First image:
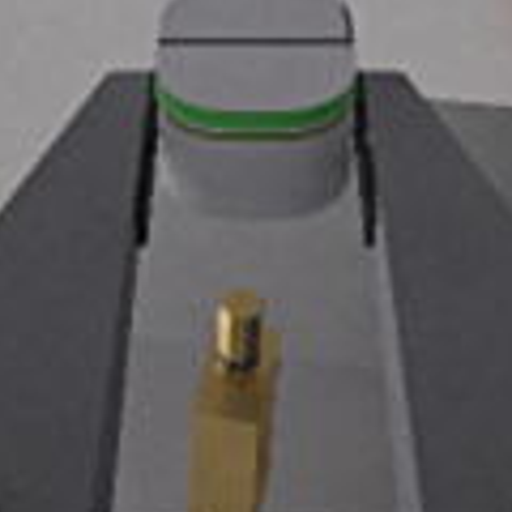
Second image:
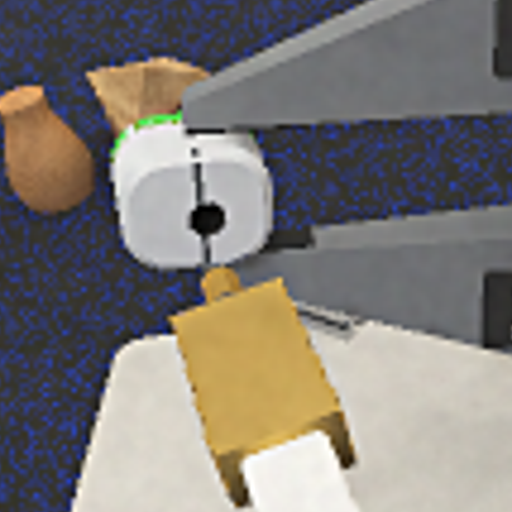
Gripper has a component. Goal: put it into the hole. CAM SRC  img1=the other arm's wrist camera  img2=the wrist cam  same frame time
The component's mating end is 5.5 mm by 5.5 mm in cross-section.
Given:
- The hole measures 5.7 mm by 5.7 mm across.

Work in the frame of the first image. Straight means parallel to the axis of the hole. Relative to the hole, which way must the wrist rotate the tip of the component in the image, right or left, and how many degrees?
Left, 3 degrees
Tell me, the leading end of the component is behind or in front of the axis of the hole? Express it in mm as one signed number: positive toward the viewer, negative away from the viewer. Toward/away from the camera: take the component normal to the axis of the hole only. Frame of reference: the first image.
-1.4
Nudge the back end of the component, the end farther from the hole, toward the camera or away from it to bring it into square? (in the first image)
Away from it
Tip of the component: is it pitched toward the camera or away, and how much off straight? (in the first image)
Away, 2°
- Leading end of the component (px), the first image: [242, 303]
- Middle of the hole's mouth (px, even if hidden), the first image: [264, 160]
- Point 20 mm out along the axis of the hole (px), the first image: [264, 276]
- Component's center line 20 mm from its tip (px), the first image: [236, 401]
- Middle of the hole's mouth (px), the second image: [207, 219]
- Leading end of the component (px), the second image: [220, 283]
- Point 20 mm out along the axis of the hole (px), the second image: [224, 276]
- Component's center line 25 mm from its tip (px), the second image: [251, 366]
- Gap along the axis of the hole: 26.7 mm
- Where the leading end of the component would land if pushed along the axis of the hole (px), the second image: [197, 205]
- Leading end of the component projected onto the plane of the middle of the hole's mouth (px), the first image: [241, 153]
